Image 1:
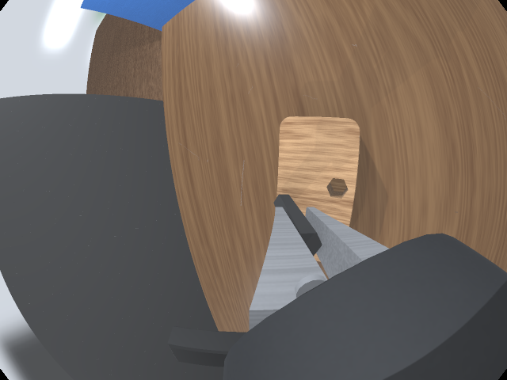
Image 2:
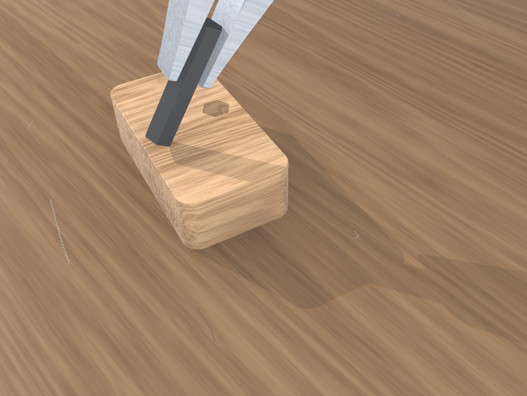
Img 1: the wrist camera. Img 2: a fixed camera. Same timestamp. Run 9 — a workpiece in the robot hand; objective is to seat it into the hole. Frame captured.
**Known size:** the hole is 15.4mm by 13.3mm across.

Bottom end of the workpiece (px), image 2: (158, 138)
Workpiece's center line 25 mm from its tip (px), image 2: (177, 93)
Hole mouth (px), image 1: (337, 188)
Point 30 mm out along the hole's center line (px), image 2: (211, 57)
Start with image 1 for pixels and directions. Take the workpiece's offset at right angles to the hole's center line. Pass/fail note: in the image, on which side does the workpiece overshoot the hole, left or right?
Left
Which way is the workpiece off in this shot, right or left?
It's off to the left.
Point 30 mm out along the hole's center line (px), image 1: (333, 198)
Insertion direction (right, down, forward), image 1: [0.48, -0.19, 0.86]
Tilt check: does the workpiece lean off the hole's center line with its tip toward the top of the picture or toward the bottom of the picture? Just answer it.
Up
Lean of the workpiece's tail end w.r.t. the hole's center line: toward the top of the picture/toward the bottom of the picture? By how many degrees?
2° down
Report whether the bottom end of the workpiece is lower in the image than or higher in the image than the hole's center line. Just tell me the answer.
Lower
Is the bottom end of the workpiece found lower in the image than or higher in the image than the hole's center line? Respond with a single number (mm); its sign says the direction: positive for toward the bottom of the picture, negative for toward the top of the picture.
13.6
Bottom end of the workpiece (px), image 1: (283, 202)
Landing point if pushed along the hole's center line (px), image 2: (159, 146)
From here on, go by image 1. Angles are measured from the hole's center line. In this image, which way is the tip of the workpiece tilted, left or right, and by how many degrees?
Left, 30 degrees
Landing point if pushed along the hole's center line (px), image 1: (285, 201)
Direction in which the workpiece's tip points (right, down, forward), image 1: [-0.03, -0.25, 0.97]
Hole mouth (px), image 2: (215, 108)
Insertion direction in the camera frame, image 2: [0.02, 0.72, 0.70]
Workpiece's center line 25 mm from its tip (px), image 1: (290, 215)
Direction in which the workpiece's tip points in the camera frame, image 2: [-0.44, 0.78, 0.45]
